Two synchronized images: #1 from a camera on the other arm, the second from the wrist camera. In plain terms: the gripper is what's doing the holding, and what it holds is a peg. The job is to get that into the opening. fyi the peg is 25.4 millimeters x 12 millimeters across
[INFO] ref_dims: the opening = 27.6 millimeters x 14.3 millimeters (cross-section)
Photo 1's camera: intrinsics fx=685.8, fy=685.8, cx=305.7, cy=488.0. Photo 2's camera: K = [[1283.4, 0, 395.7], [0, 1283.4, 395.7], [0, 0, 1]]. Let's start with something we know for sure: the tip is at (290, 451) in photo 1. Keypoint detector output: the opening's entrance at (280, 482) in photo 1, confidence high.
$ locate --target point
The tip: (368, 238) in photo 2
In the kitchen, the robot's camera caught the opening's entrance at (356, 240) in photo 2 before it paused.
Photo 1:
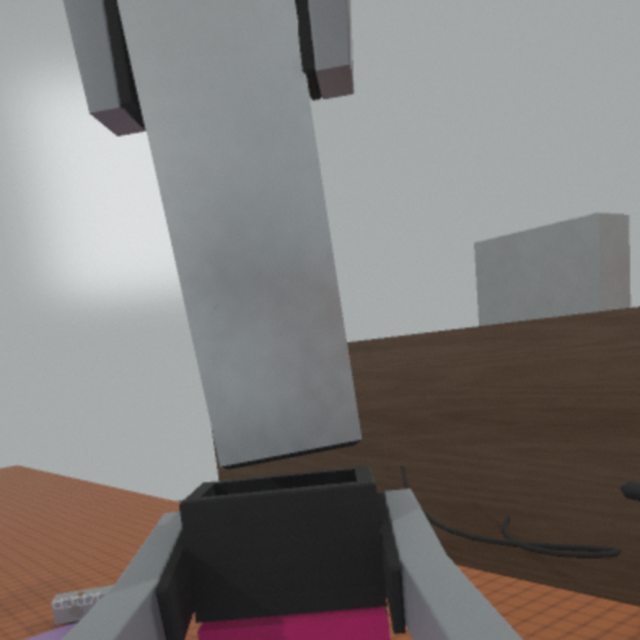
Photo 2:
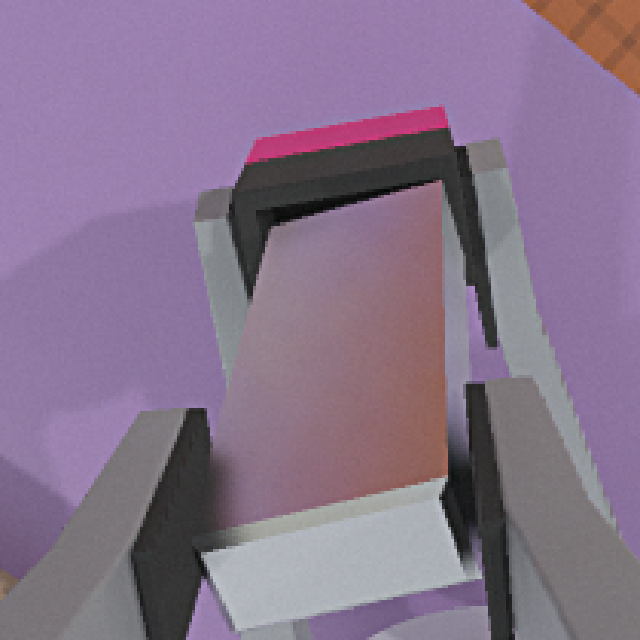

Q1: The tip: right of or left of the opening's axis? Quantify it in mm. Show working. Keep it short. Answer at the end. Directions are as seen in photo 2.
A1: Tip at (368, 238), opening at (356, 240)
Gap along the axis ≈ 5.4 mm
Pushed straight in, it lands at (368, 228)
Its miss has a component of 12.8 px right
Scale that way ≈ 6.71 px/mm
Offset = 12.8 / 6.71 = 1.9 mm
Answer: 1.9 mm right
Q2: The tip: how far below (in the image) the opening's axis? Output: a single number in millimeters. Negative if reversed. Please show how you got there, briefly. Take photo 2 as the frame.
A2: Tip at (368, 238), opening at (356, 240)
Gap along the axis ≈ 5.4 mm
Pushed straight in, it lands at (368, 228)
Its miss has a component of 12.2 px up in the image
Scale that way ≈ 6.54 px/mm
Offset = 12.2 / 6.54 = 1.9 mm
Answer: -1.9
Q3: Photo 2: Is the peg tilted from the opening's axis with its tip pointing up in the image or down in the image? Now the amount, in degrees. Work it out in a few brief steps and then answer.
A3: Tip at (368, 238)
50 mm back along its center line: (349, 417)
If it were straight, that would be at (364, 358)
The difference has a component of 60.1 px down in the image
At about 8.45 px/mm, that's 60.1 / 8.45 = 7.1 mm
Its rear end leans asin(7.1 / 50) = 8° that way, so its tip points up in the image
Answer: 8° up
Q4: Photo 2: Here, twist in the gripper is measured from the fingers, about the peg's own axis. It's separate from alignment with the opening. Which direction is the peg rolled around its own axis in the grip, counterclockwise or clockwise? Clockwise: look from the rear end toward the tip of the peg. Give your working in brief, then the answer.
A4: Across its tip, its midline runs from (293, 258) to (444, 217)
Square in the fingers, that would run from (290, 244) to (447, 231)
So it's rolled about 11° counterclockwise
Answer: Counterclockwise
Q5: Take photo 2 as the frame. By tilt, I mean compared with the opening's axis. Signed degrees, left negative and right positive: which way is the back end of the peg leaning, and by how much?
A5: -2°
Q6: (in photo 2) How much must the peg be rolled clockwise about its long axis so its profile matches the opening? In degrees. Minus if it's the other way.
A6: 7
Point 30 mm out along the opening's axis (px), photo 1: (261, 315)
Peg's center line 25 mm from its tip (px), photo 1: (264, 313)
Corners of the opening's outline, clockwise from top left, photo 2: (255, 210), (439, 178), (454, 270), (275, 301)
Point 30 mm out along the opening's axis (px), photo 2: (352, 303)
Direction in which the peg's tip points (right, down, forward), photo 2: [0.02, -0.50, 0.86]
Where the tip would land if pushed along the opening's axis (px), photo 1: (293, 480)
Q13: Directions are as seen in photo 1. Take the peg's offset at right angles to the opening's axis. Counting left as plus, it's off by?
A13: -2.3 mm
